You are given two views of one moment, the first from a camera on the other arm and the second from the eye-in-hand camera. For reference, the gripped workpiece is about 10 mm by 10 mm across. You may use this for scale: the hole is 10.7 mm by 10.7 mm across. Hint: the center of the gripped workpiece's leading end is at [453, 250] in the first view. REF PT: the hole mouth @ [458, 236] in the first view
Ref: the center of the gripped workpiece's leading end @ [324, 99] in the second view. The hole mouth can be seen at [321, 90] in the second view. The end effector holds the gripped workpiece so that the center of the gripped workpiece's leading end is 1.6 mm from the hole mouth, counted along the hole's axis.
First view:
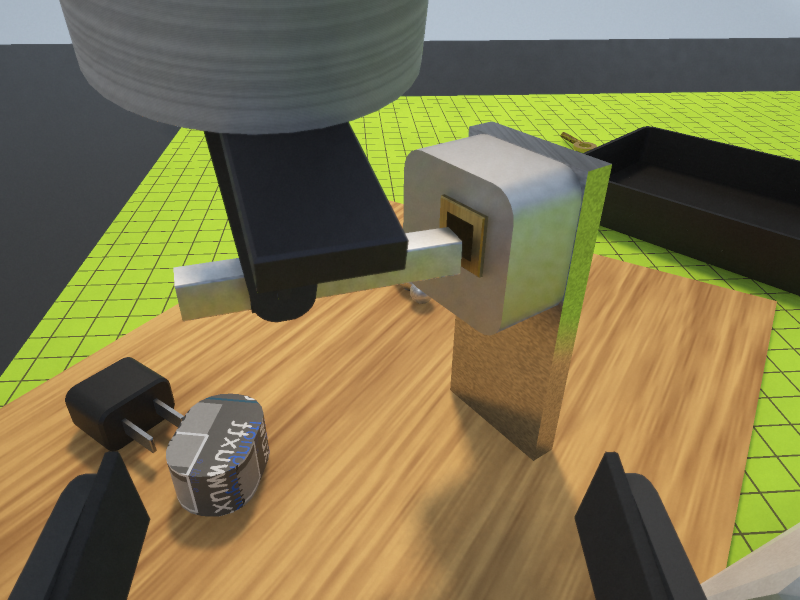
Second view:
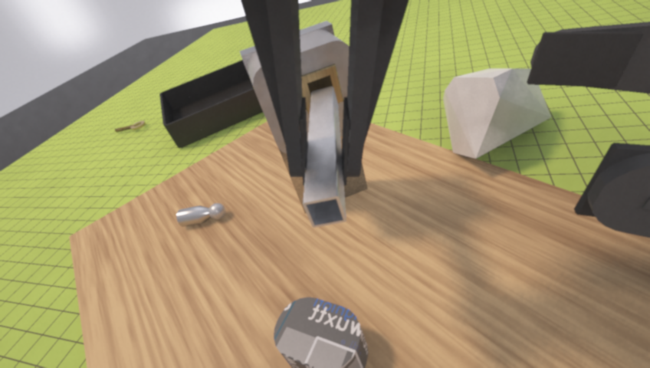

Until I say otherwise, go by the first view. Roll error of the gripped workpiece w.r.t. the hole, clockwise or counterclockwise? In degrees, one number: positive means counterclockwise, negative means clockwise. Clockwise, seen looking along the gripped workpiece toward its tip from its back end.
1

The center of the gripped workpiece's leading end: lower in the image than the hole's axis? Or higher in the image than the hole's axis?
Lower

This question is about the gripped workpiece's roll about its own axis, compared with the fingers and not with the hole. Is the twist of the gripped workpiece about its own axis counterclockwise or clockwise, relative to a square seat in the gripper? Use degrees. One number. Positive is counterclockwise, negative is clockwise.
15

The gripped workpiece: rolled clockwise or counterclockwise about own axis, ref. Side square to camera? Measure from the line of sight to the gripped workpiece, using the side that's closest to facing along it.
Clockwise

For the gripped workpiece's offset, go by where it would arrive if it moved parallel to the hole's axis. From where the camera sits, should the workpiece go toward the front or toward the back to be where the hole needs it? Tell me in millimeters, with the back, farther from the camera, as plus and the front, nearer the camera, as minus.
-2.0 mm

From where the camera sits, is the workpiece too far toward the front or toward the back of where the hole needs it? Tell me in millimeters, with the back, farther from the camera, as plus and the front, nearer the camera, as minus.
+2.0 mm

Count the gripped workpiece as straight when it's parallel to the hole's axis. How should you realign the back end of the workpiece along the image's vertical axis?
Tilt it down

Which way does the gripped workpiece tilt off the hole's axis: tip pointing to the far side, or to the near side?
Near side

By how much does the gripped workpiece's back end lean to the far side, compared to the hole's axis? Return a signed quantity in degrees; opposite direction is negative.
14

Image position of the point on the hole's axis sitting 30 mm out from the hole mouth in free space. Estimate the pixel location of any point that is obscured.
[365, 268]

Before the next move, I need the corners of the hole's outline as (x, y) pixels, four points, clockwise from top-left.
[447, 211], [473, 225], [470, 262], [445, 246]

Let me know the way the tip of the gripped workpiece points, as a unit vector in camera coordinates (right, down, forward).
[0.95, -0.17, 0.27]

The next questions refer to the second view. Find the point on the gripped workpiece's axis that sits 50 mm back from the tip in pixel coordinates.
[325, 166]

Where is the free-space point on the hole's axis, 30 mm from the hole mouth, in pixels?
[343, 117]

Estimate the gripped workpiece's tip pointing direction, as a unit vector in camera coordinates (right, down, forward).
[0.00, -0.64, 0.77]

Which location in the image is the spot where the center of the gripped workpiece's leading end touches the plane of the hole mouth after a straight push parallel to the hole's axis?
[323, 98]

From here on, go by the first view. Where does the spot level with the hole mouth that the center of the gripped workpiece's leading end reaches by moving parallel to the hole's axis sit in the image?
[458, 248]
